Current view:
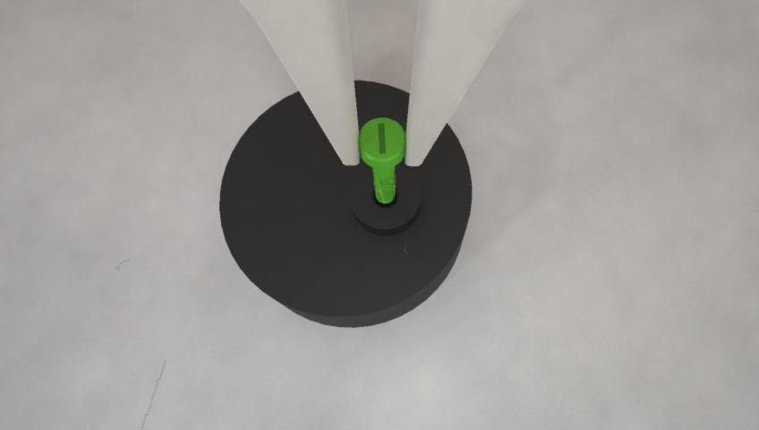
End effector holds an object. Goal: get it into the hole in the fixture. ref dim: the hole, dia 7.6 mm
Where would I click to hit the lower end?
x=385, y=194
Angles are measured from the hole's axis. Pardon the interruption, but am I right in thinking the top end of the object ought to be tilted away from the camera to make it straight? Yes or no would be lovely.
Yes
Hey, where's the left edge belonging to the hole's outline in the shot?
x=373, y=197
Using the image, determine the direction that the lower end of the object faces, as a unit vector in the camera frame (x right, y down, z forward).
[0.03, 0.30, 0.95]
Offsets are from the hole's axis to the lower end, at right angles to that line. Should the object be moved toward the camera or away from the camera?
away from the camera
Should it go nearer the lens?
No
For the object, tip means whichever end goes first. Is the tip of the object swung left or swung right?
It's swung left.
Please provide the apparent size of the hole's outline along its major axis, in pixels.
24 px
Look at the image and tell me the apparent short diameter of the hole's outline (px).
23 px
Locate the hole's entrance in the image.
x=385, y=195
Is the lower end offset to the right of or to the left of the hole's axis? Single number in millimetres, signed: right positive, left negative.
0.1
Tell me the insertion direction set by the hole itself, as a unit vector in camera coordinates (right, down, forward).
[0.07, 0.33, 0.94]
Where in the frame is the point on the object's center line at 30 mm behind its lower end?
x=382, y=153
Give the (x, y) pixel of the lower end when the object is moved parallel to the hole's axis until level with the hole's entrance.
x=385, y=197
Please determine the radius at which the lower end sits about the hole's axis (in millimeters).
0.7 mm
